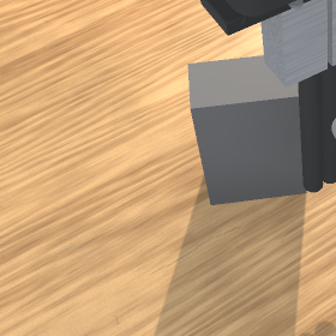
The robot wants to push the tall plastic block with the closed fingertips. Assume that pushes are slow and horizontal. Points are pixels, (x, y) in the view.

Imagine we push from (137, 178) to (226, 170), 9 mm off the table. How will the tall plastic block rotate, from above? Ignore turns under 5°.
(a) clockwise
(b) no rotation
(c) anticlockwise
b
